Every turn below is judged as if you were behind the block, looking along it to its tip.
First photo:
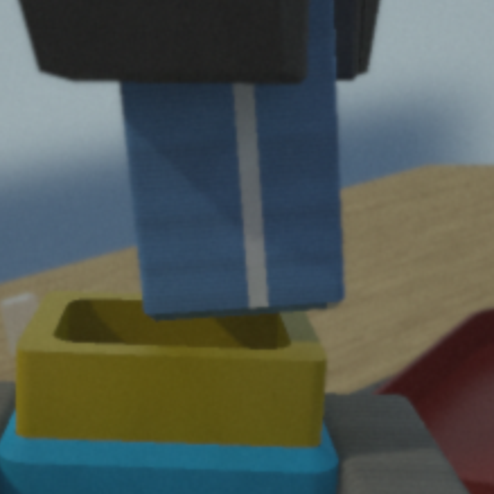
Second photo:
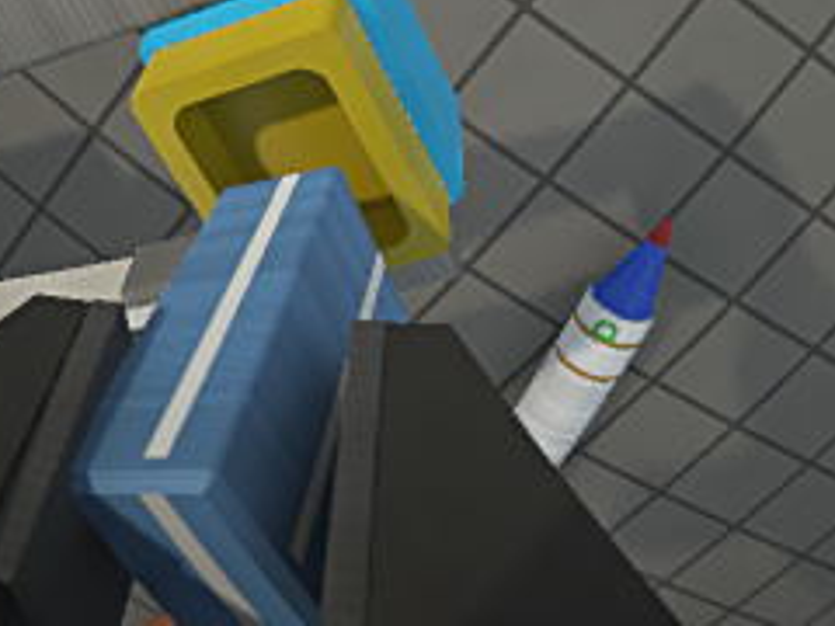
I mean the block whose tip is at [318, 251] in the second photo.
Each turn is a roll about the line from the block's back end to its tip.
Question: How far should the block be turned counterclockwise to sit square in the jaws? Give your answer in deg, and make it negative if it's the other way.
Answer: -19

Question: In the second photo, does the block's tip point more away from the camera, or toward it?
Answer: away
